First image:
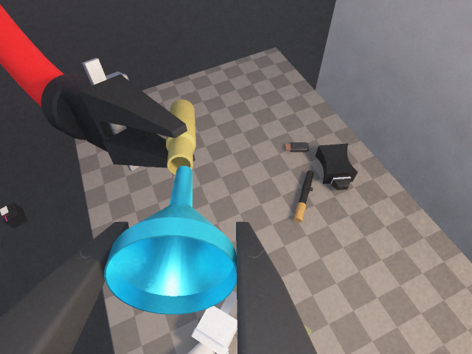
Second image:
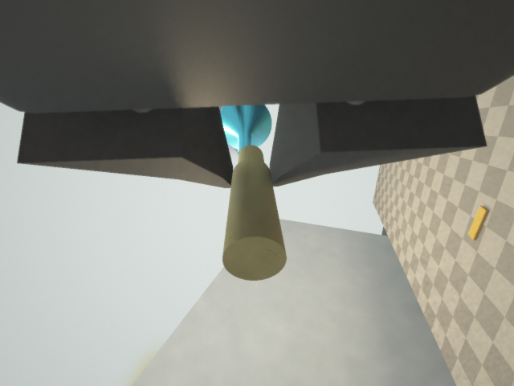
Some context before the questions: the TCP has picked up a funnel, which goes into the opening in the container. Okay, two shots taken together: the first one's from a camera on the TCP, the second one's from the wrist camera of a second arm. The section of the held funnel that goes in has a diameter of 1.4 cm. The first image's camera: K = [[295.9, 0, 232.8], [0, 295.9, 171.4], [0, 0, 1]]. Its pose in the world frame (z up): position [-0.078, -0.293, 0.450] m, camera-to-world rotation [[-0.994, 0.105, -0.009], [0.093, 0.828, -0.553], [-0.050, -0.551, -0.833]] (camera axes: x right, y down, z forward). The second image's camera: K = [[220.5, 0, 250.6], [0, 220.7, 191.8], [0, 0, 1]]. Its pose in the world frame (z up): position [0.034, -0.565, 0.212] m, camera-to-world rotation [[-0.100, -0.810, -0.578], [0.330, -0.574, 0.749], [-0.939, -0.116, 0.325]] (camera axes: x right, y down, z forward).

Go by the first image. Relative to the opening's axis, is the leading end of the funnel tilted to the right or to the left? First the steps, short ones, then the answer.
Leading end at [184, 172]
50 mm back along its center line: [178, 225]
If it were straight, that would be at [183, 224]
The difference has a component of 4.5 px to the left
At about 1.84 px/mm, that's 4.5 / 1.84 = 2.4 mm
Its tail end leans asin(2.4 / 50) = 3° that way, so its leading end points to the right
Answer: right
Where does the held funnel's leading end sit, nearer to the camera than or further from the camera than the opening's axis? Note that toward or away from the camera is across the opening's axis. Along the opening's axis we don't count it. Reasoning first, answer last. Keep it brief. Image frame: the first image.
The first image: leading end at [184, 172], opening at [180, 165]
The second image: leading end at [244, 154], opening at [250, 156]
Let g be the gap along the axis, d the offset away from the first image's camera, and s the offset to the right in the first image
s ≈ 3.2 mm
In the first image it looks 4.5 mm out along the axis: 0.56 g + 0.83 d - 0.01 s = 4.5
In the second image it looks -5.2 mm across the axis (right is positive): 0.96 d + 0.27 s = -5.2
Solving: g = 17.5 mm, d = -6.3 mm
Answer: nearer
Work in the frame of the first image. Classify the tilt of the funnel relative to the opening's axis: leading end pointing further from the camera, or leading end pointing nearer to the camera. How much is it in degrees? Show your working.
If it were straight, the funnel would be seen about 35° from end-on
It's seen about 36° from end-on
Its tail end leans 36 - 35 = 1° further from the camera, so its leading end points nearer to the camera
Answer: nearer, 1°
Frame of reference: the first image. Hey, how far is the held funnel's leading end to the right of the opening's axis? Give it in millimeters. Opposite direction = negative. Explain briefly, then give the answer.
Leading end at [184, 172], opening at [180, 165]
Gap along the axis ≈ 17.4 mm
Pushed straight in, it lands at [184, 158]
Its miss has a component of 4.4 px to the right
Scale that way ≈ 1.37 px/mm
Offset = 4.4 / 1.37 = 3.2 mm
Answer: +3.2
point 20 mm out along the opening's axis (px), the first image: [179, 181]
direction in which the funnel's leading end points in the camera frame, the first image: [-0.07, -0.58, 0.81]
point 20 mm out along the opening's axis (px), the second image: [250, 147]
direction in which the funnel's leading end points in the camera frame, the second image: [0.02, 0.58, -0.82]
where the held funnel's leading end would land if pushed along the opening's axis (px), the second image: [244, 162]
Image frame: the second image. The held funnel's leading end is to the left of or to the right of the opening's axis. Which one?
left
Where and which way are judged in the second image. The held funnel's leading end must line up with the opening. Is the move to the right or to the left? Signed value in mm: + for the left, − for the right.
-5.0
